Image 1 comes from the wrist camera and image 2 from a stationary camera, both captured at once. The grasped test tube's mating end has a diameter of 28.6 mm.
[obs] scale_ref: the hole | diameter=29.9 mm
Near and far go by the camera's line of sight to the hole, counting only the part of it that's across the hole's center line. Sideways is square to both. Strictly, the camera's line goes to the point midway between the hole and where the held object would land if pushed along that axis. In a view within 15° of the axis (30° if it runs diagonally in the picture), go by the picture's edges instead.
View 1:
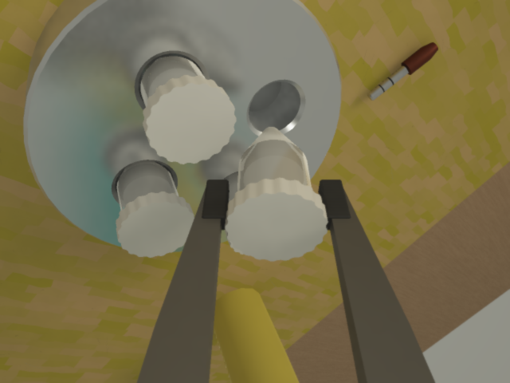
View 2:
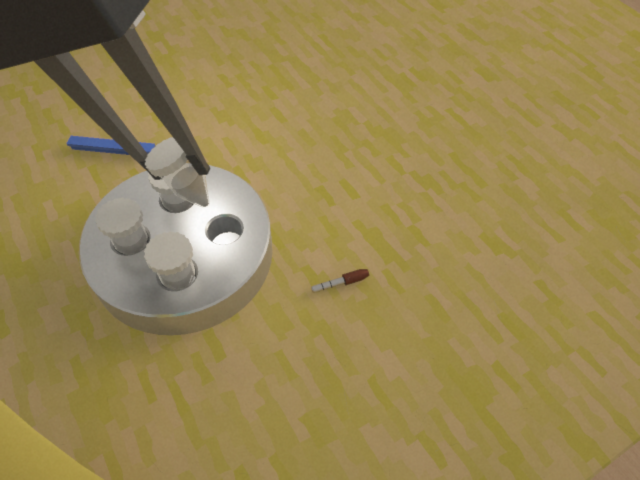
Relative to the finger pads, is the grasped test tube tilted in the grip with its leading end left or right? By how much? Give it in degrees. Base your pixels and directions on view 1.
0°
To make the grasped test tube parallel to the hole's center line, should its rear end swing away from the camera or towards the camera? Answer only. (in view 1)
Away
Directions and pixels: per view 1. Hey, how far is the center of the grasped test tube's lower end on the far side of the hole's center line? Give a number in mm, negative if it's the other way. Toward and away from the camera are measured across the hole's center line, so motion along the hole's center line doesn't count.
-10.9
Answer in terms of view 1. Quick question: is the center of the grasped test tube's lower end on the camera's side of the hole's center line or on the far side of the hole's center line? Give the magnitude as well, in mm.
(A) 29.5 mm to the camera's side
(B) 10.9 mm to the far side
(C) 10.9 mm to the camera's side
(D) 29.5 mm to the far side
C
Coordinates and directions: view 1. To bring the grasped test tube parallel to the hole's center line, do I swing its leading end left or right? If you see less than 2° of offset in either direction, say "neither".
Left
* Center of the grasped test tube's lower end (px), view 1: (271,133)
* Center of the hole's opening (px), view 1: (276,110)
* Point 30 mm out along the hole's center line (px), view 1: (302,141)
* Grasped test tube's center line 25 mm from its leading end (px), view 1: (272,167)
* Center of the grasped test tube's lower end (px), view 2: (206,205)
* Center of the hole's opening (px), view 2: (224,228)
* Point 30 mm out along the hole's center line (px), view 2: (219,207)
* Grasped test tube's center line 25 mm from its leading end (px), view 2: (190,184)
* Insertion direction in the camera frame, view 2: [-0.01, 0.56, 0.83]
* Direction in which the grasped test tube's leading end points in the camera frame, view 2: [0.35, 0.60, 0.72]
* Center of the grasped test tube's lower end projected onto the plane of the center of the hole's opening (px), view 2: (210,222)
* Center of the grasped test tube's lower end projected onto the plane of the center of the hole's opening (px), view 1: (252,108)
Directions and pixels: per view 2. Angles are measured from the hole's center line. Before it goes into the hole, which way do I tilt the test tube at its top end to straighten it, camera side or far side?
Camera side
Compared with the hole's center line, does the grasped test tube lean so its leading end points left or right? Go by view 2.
Right
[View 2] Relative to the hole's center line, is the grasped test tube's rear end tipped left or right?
Left
